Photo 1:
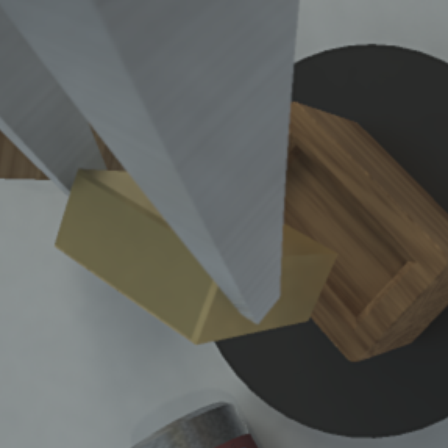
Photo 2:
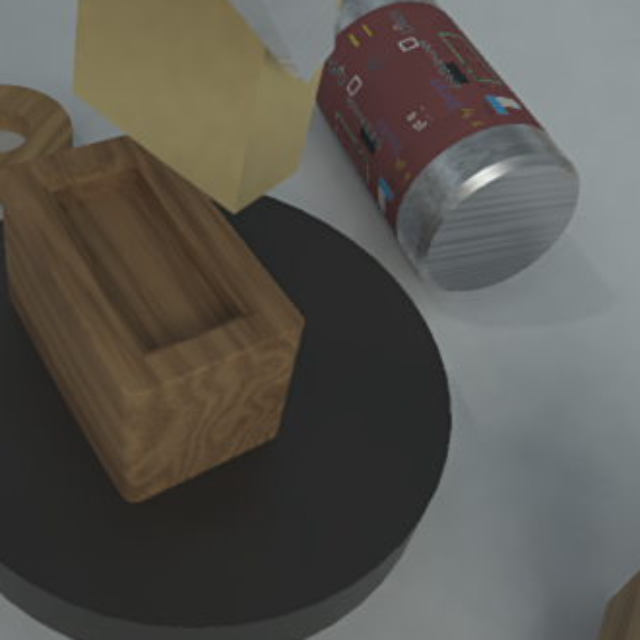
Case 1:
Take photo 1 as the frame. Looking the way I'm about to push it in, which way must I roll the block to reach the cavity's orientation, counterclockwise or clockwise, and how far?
Clockwise, 17.3°.

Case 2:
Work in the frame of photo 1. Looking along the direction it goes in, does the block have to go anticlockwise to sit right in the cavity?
No

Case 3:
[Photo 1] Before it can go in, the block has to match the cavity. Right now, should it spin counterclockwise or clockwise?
clockwise

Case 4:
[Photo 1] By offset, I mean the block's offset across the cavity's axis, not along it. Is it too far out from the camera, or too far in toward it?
Too far out from the camera, 3.7 mm.

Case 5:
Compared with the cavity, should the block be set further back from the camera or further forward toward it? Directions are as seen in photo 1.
Further forward

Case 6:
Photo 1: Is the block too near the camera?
No

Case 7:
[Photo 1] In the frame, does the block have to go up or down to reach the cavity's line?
It has to go up in the frame.

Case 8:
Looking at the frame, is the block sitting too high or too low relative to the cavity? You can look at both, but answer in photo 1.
Too low

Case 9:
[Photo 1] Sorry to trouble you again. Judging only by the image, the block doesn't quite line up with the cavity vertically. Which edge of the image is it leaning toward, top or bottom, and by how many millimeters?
Bottom, 3.7 mm
